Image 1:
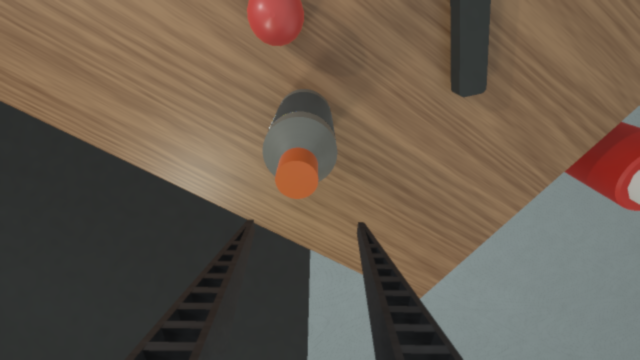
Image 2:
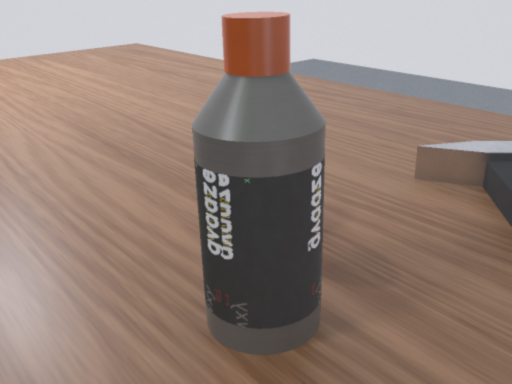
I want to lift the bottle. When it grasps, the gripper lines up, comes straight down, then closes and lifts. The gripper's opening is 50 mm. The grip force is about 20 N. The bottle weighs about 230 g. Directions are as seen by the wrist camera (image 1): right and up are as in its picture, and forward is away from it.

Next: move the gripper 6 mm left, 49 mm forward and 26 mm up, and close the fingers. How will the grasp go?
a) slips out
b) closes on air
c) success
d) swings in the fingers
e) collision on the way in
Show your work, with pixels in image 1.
Open fingertips: (261, 173) and (338, 175)
Their height above the table: 146 mm
Way in: clear.
The fingers overlap it by 3 mm from their tips.
Width at the pads: 27 mm
Once gripped, the pads press on it head-on.
Weight: about 230 g
Center of mass: (302, 135), 3 mm horizontally from the middle of where it's gripped
The pads can hold that.
Answer: c

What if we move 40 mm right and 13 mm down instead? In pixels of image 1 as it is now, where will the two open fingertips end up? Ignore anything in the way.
(336, 252) and (438, 254)

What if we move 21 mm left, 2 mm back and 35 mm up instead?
(208, 152) and (313, 155)
